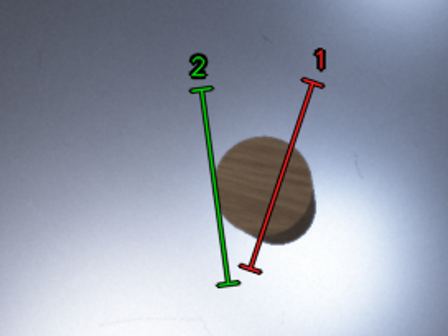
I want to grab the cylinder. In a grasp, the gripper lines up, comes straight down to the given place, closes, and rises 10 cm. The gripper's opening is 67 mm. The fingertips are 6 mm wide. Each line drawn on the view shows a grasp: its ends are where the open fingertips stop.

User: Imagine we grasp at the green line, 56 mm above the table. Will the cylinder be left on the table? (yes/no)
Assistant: yes
